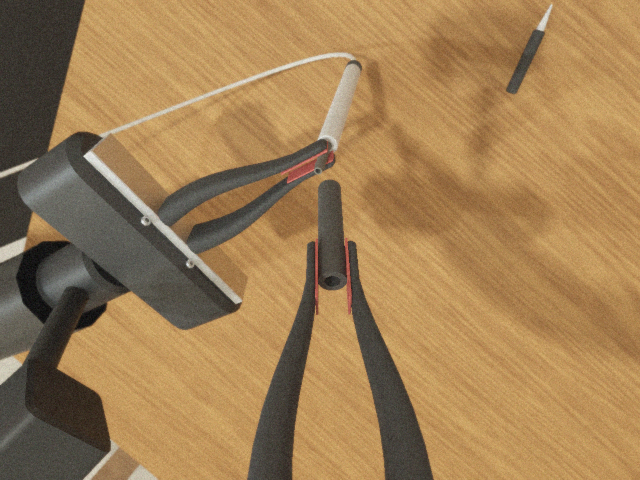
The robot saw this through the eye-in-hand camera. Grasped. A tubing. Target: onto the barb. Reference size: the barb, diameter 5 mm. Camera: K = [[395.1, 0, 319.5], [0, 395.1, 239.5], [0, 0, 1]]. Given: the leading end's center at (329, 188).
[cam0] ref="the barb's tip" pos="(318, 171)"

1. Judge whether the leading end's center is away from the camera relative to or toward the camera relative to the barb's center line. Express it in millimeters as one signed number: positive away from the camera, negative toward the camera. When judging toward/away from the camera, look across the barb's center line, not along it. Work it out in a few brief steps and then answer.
Leading end at (329, 188), barb at (318, 171)
Gap along the axis ≈ 12.8 mm
Pushed straight on, it lands at (334, 171)
Its miss has a component of 4.5 px toward the camera
Scale that way ≈ 1.83 px/mm
Offset = 4.5 / 1.83 = 2.5 mm
So: -2.5

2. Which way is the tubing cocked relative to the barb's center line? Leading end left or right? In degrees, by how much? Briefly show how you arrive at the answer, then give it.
Leading end at (329, 188)
50 mm back along its center line: (332, 277)
If it were straight, that would be at (303, 275)
The difference has a component of 27.7 px right
At about 2.96 px/mm, that's 27.7 / 2.96 = 9.4 mm
Its rear end leans asin(9.4 / 50) = 11° that way, so its leading end points left
So: left, 11°

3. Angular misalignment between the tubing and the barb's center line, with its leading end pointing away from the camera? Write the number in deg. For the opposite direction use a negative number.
+3

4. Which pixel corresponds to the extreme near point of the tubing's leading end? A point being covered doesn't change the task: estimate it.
(332, 179)

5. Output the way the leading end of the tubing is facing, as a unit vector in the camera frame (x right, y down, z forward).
[0.00, -0.69, 0.72]
